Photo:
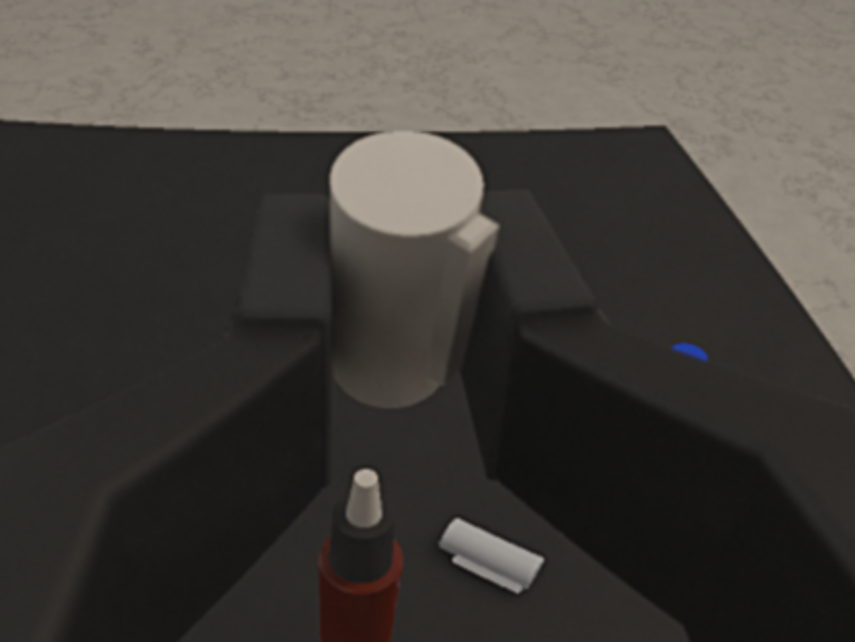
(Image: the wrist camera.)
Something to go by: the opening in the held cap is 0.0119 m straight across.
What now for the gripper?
Tilt the held cap's back end 11 degrees further from the camera, pivoting on its leading end. Shift the held cap 2.1 mm to the left and 1.2 mm further from the camera. Then push it straight on.
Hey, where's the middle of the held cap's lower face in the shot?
(388,360)
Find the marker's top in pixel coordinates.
(366,478)
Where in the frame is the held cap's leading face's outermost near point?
(386,409)
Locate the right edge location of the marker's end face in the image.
(377,478)
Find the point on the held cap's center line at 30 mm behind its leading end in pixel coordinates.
(405,196)
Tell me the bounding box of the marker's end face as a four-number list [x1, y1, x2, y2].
[354, 469, 377, 486]
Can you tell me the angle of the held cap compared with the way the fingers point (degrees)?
70 degrees
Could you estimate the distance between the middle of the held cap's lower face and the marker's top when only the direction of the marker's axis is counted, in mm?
29.0 mm
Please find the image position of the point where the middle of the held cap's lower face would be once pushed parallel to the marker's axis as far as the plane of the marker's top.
(379,485)
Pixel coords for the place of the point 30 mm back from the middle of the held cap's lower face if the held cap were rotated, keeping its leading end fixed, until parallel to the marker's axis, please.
(400,162)
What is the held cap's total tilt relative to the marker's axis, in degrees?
11 degrees
